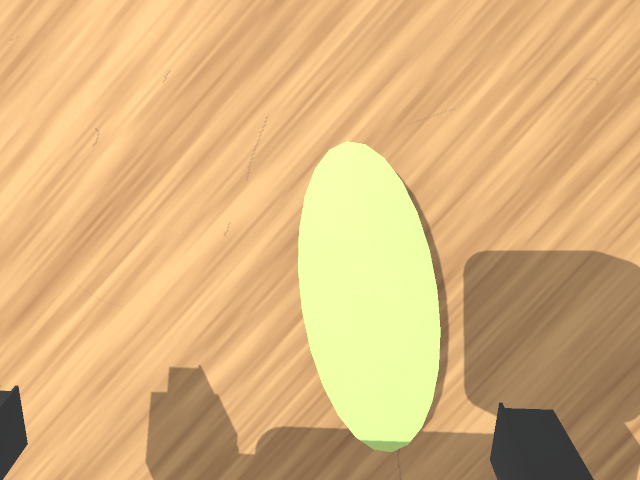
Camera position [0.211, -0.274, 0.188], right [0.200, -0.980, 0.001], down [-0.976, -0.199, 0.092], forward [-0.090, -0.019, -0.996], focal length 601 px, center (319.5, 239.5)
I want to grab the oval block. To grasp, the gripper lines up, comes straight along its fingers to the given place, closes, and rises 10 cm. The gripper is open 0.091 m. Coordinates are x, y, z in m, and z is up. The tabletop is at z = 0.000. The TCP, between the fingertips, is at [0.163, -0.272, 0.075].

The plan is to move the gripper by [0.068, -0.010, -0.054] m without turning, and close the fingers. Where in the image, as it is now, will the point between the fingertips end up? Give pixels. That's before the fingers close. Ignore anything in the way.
[363, 117]

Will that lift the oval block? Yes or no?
No

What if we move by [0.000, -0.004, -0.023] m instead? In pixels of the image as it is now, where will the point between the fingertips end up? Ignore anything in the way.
[286, 388]

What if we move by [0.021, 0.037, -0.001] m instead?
[91, 279]

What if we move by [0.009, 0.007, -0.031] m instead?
[249, 330]

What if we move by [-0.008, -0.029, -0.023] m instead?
[383, 442]
